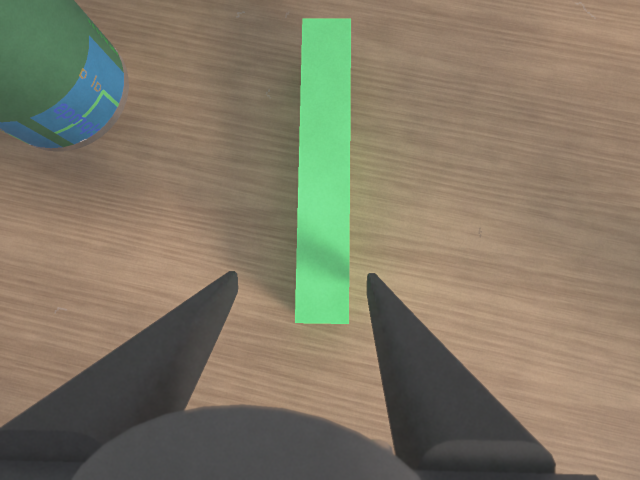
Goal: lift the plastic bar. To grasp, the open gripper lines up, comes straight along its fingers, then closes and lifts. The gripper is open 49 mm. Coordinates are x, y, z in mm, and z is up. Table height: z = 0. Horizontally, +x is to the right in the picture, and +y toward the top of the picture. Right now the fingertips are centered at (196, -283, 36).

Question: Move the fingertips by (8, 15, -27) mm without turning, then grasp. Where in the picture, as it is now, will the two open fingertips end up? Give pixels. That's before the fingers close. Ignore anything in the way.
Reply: (268, 249) and (377, 251)

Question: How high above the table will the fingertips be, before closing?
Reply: 9 mm

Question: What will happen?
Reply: It's held firmly, and lifts cleanly.
